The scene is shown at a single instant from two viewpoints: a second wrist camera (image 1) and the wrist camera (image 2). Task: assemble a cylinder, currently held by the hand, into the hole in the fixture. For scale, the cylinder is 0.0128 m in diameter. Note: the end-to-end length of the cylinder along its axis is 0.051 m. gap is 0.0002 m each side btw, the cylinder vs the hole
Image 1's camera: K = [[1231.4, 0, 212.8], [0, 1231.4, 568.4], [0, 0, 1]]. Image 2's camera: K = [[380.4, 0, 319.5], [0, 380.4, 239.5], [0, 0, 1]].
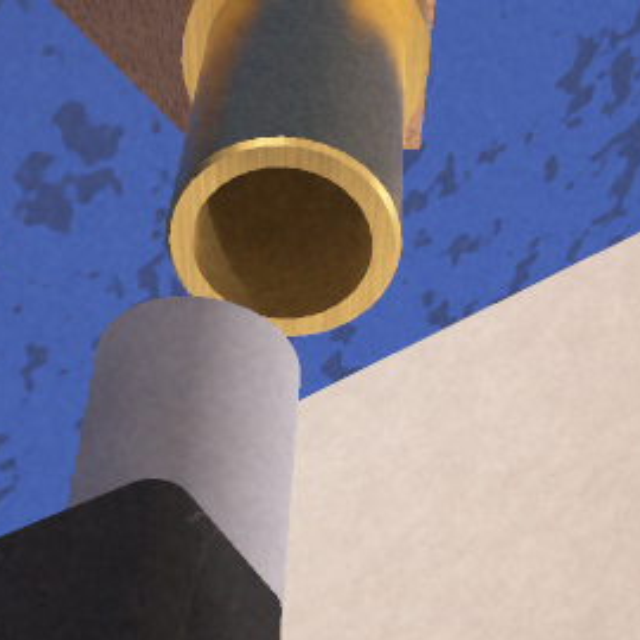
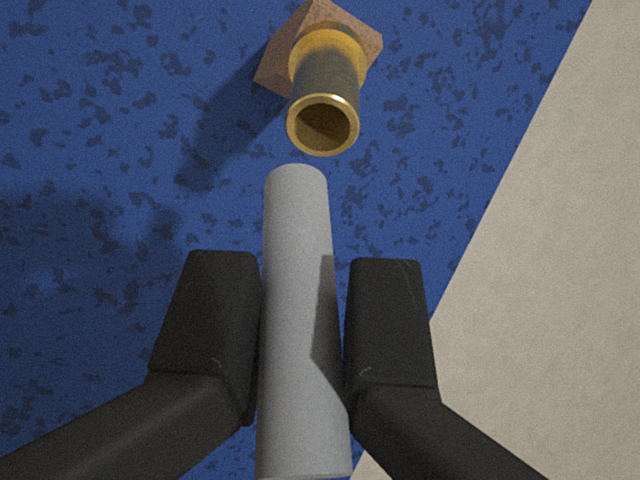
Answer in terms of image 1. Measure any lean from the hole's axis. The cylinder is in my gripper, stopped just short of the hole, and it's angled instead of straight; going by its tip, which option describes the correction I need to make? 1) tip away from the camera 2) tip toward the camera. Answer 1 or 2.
1
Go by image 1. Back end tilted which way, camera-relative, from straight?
Away from the camera.
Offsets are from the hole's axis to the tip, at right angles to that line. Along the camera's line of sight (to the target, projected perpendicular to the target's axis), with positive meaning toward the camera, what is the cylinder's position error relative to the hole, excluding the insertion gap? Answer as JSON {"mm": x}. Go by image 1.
{"mm": 2}
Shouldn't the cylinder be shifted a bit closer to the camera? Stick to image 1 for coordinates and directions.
No
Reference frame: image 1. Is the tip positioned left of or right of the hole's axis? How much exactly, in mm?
Left, 4 mm
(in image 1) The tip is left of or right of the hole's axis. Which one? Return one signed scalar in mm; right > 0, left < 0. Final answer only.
-4
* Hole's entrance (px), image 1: [281, 247]
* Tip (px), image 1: [197, 369]
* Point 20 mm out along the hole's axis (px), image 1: [257, 441]
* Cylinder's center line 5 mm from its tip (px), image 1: [189, 432]
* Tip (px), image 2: [295, 186]
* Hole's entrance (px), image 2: [321, 128]
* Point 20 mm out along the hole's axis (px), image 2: [316, 190]
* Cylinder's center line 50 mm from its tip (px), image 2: [304, 466]
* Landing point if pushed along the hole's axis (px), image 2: [302, 135]
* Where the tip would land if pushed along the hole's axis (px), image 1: [225, 211]
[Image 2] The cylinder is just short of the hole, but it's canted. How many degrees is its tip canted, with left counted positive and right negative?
+7°
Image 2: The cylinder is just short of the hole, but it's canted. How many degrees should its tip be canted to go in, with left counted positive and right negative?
-7°
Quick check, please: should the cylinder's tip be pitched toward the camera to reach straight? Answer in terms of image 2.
No
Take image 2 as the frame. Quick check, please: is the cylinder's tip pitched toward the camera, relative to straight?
Yes
